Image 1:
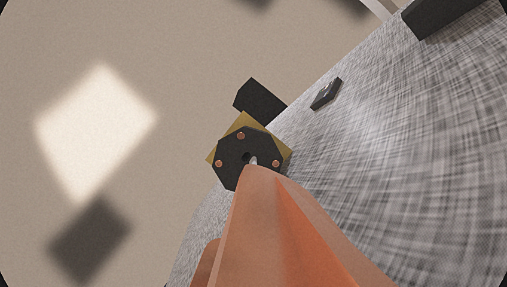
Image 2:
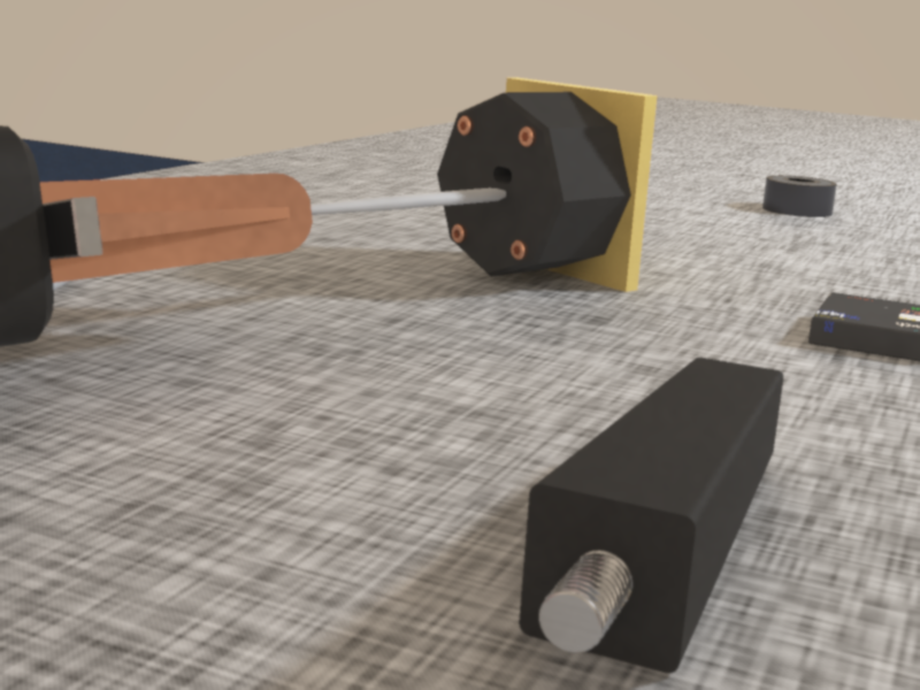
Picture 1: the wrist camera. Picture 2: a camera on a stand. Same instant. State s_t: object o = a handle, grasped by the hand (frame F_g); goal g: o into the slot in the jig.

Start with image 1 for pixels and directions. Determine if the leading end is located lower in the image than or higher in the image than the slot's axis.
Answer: Lower
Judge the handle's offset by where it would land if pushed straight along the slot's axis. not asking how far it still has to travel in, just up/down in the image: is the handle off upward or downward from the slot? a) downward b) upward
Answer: a
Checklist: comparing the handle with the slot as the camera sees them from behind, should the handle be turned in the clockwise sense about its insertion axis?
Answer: Yes
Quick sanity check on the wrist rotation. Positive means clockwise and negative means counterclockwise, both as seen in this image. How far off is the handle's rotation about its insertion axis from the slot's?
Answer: -6°
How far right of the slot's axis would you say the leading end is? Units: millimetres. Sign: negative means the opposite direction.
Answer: 6.3
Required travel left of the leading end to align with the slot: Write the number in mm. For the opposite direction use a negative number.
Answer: 6.3
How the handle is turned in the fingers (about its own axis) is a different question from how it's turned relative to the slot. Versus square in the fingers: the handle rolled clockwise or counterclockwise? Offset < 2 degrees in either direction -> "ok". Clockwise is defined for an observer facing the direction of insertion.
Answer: Clockwise
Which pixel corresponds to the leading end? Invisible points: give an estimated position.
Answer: [252, 159]
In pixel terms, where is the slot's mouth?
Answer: [245, 156]
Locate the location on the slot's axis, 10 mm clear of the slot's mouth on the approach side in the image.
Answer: [245, 159]
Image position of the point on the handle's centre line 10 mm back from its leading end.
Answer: [252, 162]
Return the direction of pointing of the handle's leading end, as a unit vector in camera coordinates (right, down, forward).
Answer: [0.00, -0.13, 0.99]
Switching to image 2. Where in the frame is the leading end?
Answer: [501, 193]
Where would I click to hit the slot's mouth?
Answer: [502, 175]
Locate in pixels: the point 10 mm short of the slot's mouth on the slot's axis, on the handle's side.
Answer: [481, 176]
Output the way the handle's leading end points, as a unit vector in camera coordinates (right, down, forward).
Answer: [0.75, -0.14, 0.65]
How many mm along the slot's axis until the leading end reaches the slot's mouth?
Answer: 2.3 mm
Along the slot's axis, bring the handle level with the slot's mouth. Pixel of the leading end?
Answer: [506, 193]
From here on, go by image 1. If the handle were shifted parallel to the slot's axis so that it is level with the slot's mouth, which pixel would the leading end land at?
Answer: [252, 158]
